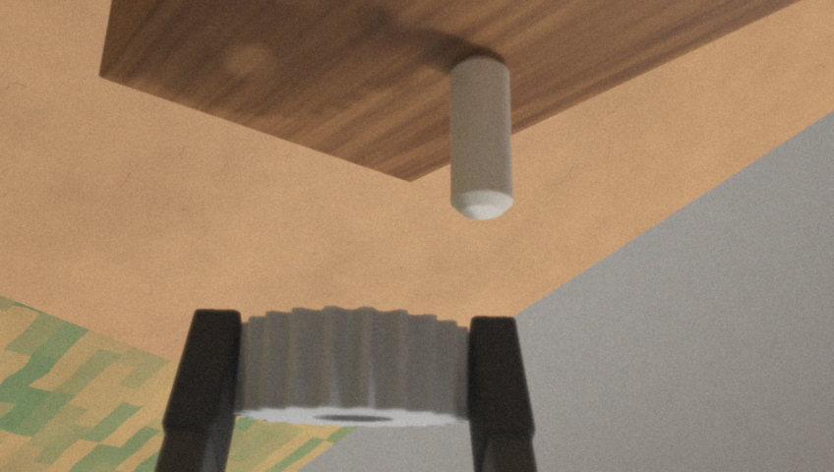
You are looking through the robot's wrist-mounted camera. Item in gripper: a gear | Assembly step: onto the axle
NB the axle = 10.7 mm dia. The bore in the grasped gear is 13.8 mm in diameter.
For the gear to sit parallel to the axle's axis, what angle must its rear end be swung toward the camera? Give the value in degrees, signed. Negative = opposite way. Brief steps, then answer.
If it were straight, the gear would be seen about 79° from end-on
It's seen about 79° from end-on
Its rear end leans 79 - 79 = 0°
Answer: 0
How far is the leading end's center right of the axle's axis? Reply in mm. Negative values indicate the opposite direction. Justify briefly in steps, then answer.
Leading end at [356, 331], axle at [481, 212]
Gap along the axis ≈ 18.4 mm
Pushed straight on, it lands at [360, 232]
Its miss has a component of 120.5 px left
Scale that way ≈ 5.66 px/mm
Offset = 120.5 / 5.66 = 21.3 mm
Answer: -21.3
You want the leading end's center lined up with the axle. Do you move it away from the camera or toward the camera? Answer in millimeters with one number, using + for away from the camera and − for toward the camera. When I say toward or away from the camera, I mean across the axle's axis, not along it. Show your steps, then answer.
Leading end at [356, 331], axle at [481, 212]
Gap along the axis ≈ 18.4 mm
Pushed straight on, it lands at [360, 232]
Its miss has a component of 22.0 px away from the camera
Scale that way ≈ 1.93 px/mm
Offset = 22.0 / 1.93 = 11.4 mm
Answer: -11.4
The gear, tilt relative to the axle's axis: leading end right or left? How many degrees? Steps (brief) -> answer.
Leading end at [356, 331]
10 mm back along its center line: [354, 388]
If it were straight, that would be at [354, 388]
The difference has a component of 0.2 px left
At about 5.81 px/mm, that's 0.2 / 5.81 = 0.0 mm
Its rear end leans asin(0.0 / 10) = 0° that way
Answer: 0 degrees
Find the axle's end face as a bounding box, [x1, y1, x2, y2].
[461, 204, 502, 219]
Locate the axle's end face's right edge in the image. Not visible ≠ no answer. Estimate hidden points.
[502, 212]
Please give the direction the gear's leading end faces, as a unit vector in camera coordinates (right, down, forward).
[0.02, -0.95, 0.32]
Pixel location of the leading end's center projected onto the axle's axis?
[483, 319]
